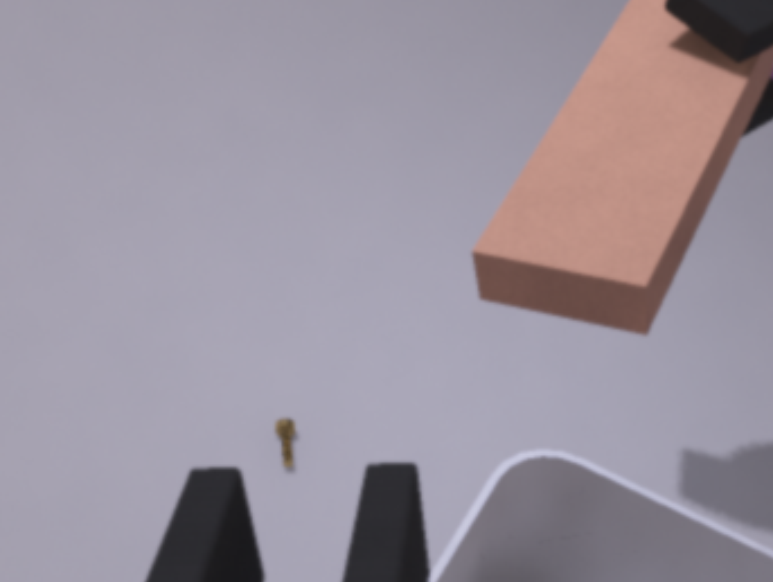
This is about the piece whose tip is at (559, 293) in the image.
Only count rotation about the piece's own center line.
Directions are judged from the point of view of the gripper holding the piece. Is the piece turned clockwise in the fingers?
Yes
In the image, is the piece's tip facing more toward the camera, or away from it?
Toward
